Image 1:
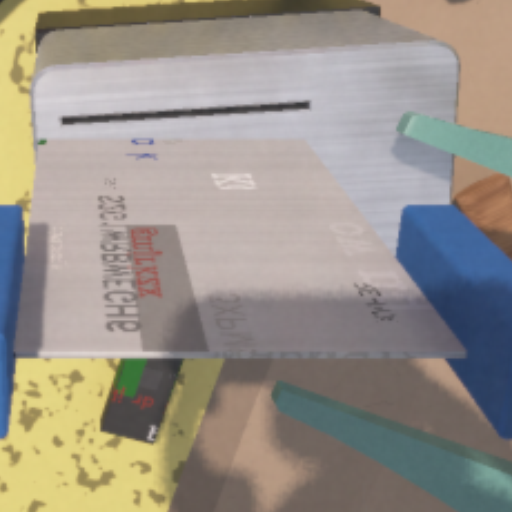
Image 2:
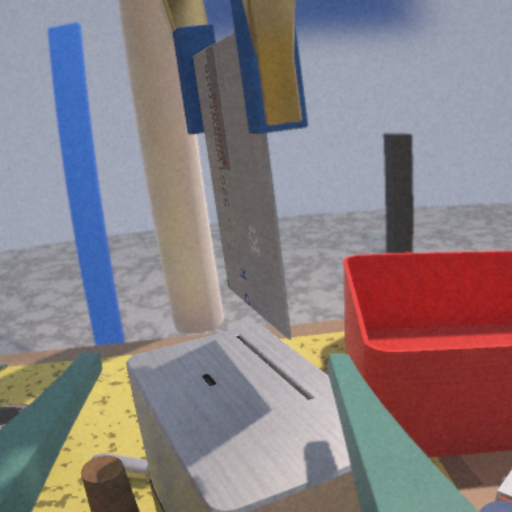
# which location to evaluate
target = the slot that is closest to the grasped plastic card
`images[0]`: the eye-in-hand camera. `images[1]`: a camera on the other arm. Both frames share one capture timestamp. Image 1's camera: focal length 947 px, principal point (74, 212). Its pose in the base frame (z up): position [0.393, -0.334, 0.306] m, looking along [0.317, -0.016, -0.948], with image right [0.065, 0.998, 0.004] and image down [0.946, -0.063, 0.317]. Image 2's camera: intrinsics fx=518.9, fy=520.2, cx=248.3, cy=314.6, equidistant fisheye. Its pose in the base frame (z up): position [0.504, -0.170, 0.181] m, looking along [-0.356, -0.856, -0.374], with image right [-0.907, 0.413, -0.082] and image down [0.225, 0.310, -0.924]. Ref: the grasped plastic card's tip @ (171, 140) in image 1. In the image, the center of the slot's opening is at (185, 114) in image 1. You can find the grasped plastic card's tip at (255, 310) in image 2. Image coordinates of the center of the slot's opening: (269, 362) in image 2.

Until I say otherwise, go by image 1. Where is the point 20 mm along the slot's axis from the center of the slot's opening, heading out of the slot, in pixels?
(196, 135)
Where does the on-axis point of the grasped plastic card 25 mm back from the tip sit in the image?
(184, 182)
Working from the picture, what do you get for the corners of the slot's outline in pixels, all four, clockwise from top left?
(65, 118), (306, 102), (305, 109), (65, 125)
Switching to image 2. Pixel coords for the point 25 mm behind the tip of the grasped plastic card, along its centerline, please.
(245, 237)
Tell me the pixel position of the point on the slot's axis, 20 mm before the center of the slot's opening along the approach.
(265, 307)
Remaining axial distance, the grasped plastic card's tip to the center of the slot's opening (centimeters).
1.76 cm
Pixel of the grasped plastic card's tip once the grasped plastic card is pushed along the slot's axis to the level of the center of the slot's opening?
(259, 358)
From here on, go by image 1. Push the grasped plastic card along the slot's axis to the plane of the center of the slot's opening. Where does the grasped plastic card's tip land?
(163, 121)
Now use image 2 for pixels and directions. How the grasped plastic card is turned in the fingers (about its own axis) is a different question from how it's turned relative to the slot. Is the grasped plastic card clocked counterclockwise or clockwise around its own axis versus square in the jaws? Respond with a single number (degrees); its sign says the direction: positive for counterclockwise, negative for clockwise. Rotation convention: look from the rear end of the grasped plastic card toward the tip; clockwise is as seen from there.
0
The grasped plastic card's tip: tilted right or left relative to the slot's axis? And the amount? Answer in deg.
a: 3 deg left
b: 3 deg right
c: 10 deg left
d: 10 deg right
b
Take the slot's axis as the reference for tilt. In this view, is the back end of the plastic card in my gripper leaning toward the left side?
Yes
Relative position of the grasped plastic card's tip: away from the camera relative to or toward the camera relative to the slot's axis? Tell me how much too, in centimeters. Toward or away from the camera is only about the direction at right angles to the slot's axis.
0.39 cm away
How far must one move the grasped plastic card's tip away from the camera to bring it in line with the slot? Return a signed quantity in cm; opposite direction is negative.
-0.39
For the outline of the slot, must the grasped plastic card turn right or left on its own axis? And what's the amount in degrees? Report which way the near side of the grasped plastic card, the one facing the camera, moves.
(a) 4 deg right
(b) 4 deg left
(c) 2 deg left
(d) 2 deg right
a
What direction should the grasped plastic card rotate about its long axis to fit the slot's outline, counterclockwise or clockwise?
Counterclockwise
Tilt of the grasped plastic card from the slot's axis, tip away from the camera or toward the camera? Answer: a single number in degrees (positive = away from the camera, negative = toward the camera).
1
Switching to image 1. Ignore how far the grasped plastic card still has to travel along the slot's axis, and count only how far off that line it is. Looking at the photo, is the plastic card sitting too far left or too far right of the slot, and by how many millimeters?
Too far left, 4.8 mm
